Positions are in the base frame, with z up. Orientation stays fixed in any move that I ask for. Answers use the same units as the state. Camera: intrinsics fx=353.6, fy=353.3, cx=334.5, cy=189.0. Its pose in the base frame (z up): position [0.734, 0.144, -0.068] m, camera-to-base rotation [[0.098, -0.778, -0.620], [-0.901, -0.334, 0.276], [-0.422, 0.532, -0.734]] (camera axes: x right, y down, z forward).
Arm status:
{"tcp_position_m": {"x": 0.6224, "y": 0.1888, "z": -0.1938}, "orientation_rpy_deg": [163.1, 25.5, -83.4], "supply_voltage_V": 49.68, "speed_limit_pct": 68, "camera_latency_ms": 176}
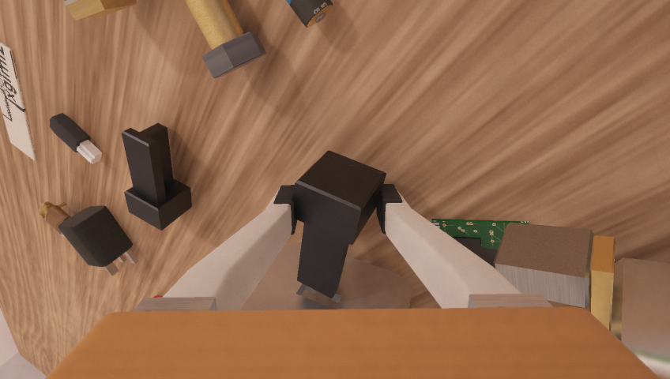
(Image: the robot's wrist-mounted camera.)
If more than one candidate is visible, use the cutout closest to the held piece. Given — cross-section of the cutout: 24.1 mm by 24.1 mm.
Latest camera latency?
176 ms
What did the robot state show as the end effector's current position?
{"x": 0.6224, "y": 0.1888, "z": -0.1938}
